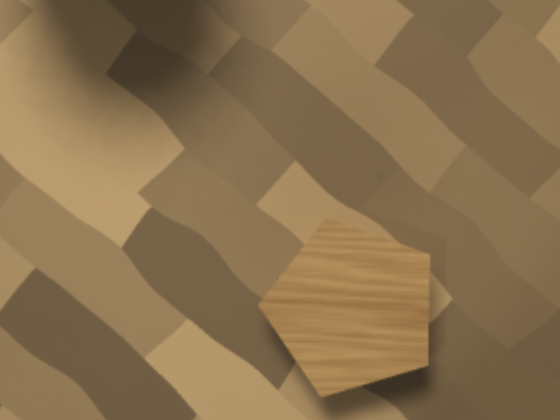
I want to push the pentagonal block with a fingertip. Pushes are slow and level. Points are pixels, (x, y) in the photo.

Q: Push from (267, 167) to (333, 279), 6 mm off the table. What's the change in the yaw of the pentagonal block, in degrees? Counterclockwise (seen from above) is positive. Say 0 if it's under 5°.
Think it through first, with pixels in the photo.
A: In the photo, it goes mostly down.
The center of mass is at (351, 308).
The push's line passes through the center of mass.
Pushing down, through the center of mass, slides it with almost no turn.
Answer: 0
